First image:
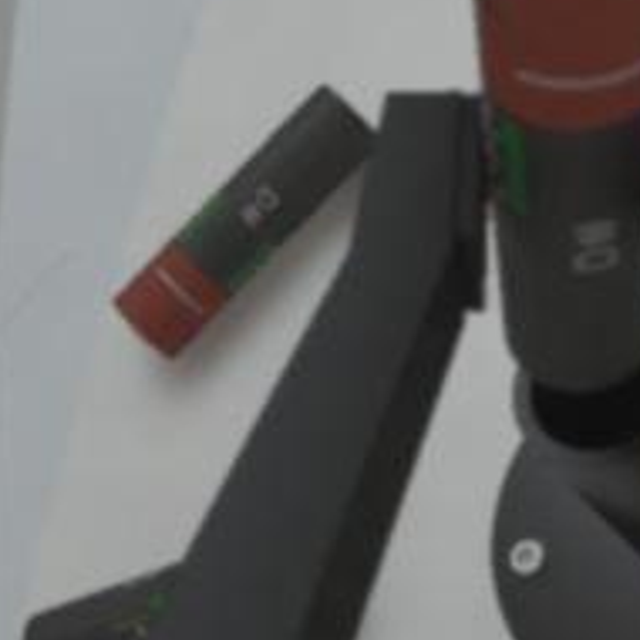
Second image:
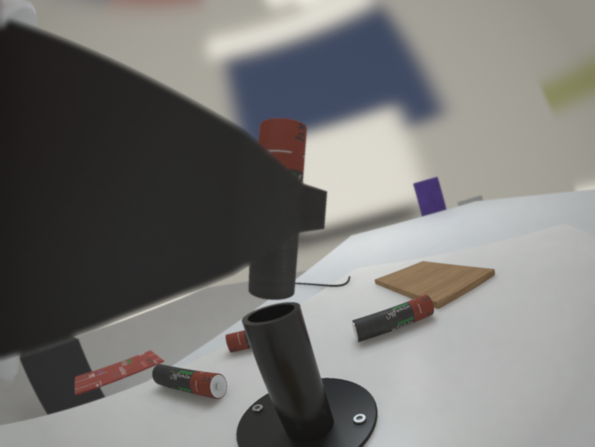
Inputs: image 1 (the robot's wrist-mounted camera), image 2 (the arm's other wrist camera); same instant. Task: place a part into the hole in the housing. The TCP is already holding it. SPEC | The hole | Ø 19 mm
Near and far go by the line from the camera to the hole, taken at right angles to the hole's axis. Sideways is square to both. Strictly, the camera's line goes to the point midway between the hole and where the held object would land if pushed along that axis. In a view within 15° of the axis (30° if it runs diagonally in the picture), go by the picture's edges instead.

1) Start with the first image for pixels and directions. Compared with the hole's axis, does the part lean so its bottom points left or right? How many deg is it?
19° left
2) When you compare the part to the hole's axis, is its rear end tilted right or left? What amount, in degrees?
19° right
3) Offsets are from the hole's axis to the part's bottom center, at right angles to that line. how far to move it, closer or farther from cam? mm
closer, 3.1 mm
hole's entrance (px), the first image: [599, 381]
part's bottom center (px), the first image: [578, 328]
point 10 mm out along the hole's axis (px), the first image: [571, 346]
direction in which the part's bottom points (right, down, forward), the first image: [0.01, 0.62, 0.79]
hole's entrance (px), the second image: [270, 312]
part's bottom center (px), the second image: [271, 291]
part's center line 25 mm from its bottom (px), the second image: [275, 229]
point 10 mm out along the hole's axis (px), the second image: [263, 288]
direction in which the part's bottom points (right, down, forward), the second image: [-0.08, 1.00, 0.06]
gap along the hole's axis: 7.5 mm
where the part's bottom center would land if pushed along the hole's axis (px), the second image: [276, 309]
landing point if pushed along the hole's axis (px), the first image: [599, 355]
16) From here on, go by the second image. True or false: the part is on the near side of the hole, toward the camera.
False
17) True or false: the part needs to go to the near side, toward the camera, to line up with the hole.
True
